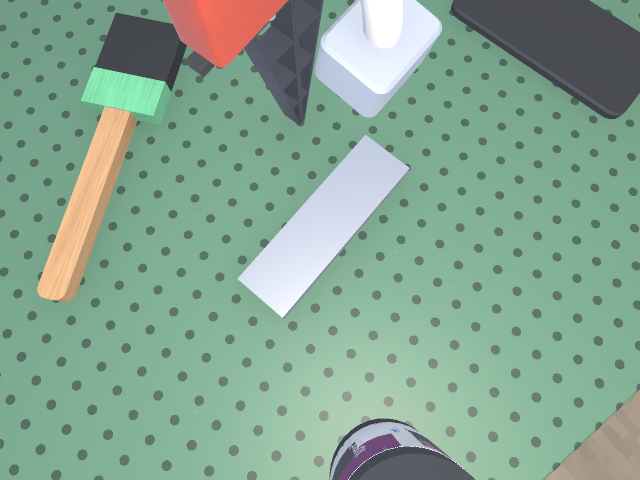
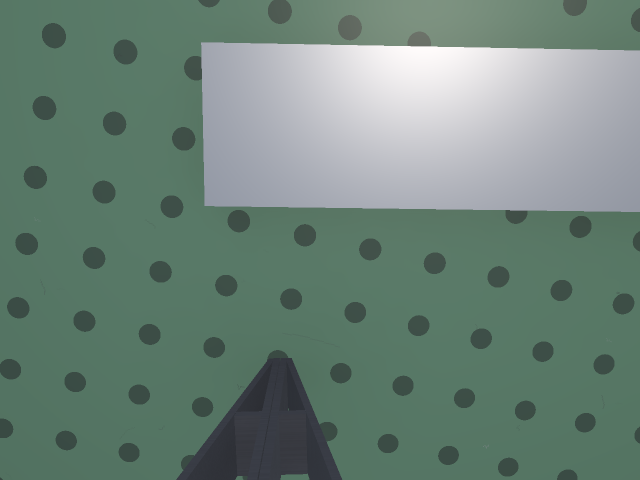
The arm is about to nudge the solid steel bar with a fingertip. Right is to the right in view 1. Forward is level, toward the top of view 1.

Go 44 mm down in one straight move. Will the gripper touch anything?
Yes
